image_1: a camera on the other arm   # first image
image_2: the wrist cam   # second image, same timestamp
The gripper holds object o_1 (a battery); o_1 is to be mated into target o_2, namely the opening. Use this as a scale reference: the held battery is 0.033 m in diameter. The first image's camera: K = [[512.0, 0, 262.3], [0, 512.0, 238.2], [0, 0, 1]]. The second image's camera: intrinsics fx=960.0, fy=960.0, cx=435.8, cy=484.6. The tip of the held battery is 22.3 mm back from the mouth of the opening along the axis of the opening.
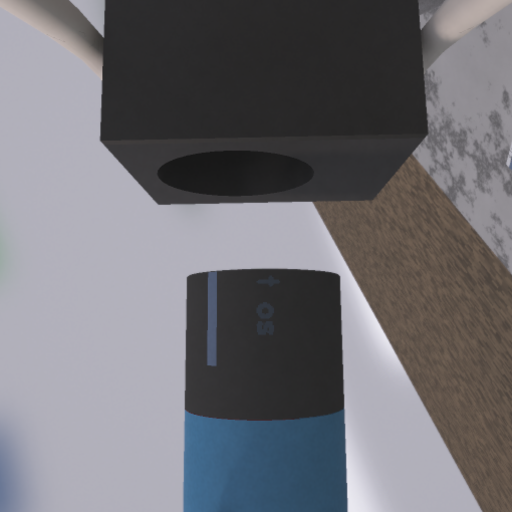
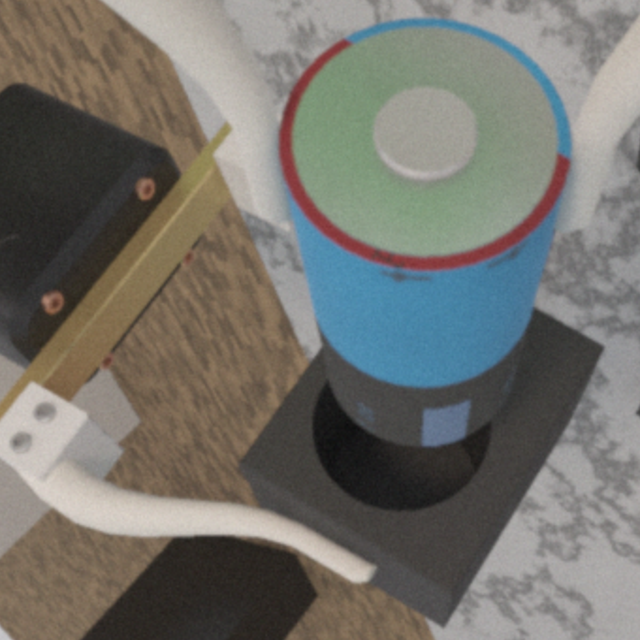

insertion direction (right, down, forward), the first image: [-0.02, -0.99, 0.17]
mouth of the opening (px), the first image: (236, 176)
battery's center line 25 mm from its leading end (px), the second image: (422, 288)
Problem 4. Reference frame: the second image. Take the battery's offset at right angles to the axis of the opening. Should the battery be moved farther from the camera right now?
No
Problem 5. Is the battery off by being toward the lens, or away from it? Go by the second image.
Away from the lens, 4.4 mm.
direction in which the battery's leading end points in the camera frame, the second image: [-0.02, 0.27, 0.96]
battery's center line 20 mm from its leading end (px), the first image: (264, 370)
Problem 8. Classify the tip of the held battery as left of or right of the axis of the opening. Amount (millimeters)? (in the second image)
3.5 mm right
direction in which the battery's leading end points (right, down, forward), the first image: [-0.01, -0.99, 0.17]
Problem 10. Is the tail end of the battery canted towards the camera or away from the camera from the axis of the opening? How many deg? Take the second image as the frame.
1° towards
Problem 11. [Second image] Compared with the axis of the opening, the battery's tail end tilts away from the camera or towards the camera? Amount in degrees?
1° towards
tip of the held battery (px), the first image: (263, 276)
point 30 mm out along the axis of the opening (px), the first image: (237, 312)
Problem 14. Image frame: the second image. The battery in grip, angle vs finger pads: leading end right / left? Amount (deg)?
0°
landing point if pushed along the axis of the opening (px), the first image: (261, 177)
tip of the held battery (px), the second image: (421, 356)
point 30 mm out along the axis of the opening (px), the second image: (400, 362)
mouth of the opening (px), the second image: (401, 425)
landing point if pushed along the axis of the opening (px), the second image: (420, 403)
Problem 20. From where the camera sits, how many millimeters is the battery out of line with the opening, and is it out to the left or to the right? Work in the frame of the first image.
5.7 mm, to the right
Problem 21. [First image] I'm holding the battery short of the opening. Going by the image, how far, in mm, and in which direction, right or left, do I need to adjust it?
5.7 mm, left
